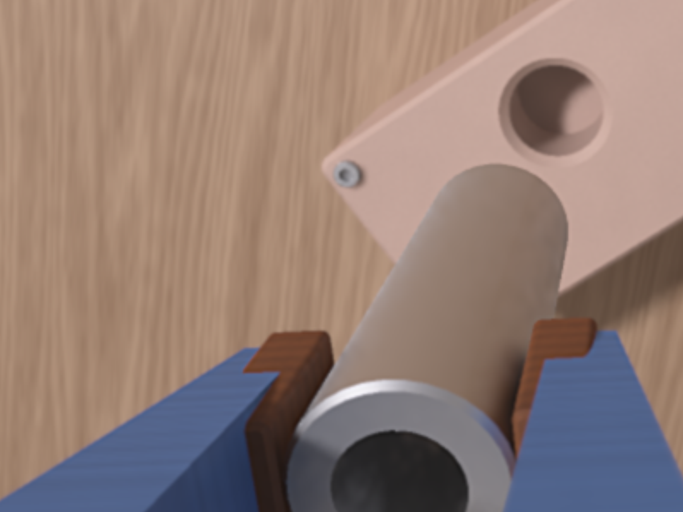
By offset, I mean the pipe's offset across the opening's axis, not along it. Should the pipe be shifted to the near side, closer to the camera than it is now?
No

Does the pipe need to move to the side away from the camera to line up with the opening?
Yes

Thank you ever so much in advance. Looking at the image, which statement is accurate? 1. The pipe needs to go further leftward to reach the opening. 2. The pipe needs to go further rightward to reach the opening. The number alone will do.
2

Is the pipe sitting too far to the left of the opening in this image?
Yes
